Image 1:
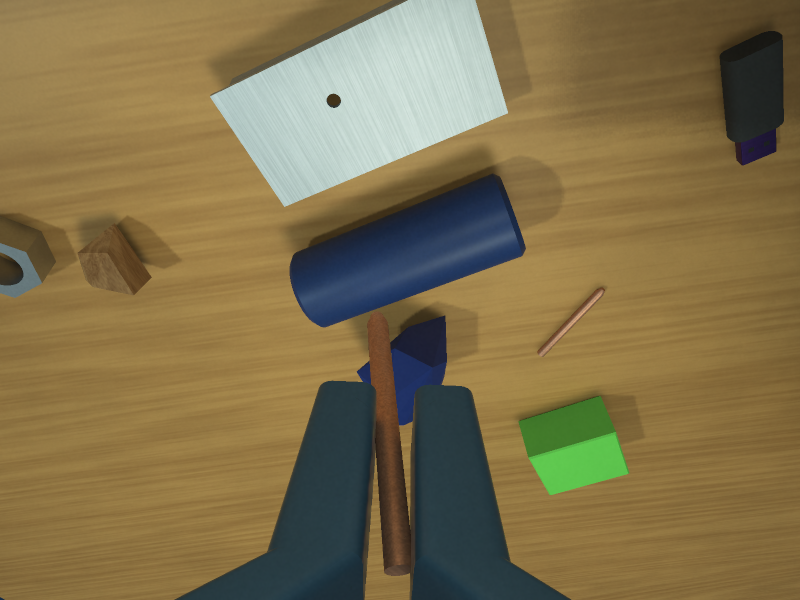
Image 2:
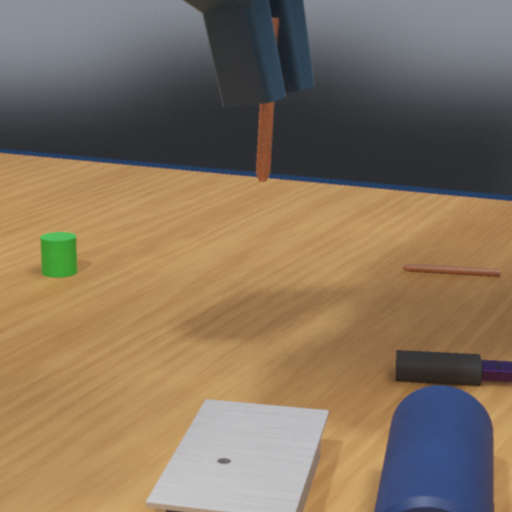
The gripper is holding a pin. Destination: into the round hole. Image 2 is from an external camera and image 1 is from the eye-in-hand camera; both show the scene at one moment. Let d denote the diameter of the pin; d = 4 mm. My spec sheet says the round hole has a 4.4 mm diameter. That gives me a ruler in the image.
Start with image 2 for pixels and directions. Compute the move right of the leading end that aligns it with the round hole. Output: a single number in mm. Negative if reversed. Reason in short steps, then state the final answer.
Leading end at (262, 181), round hole at (224, 461)
Gap along the axis ≈ 88.0 mm
Pushed straight in, it lands at (260, 456)
Its miss has a component of 36.3 px right
Scale that way ≈ 3.24 px/mm
Offset = 36.3 / 3.24 = 11.2 mm
Final answer: -11.2
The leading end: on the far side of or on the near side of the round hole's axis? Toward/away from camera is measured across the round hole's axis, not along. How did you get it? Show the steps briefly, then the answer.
Image 2: leading end at (262, 181), round hole at (224, 461)
Image 1: leading end at (376, 315), round hole at (333, 100)
Let g be the gap along the axis, d the offset away from image 2's camera, and s the offset to the right in image 2
s ≈ 11.2 mm
In image 2 it looks 81.5 mm out along the axis: 0.91 g + 0.42 d - 0.01 s = 81.5
In image 1 it looks 38.4 mm out along the axis: 0.38 g - 0.61 d + 0.7 s = 38.4
Solving: g = 87.6 mm, d = 4.5 mm
Final answer: far side
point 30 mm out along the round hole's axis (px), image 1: (331, 146)
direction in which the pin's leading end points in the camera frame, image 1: [-0.09, -0.70, 0.71]
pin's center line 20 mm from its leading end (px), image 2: (266, 113)
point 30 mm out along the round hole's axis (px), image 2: (224, 370)
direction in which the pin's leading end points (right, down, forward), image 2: [-0.01, 0.96, 0.27]
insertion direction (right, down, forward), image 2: [0.03, 0.96, 0.27]
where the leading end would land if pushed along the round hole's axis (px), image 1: (366, 122)
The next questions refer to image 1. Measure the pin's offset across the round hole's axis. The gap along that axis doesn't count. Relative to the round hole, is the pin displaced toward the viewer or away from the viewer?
Away from the viewer
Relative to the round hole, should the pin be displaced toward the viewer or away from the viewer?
Toward the viewer
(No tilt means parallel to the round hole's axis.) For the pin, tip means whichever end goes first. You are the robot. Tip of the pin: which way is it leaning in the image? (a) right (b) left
b
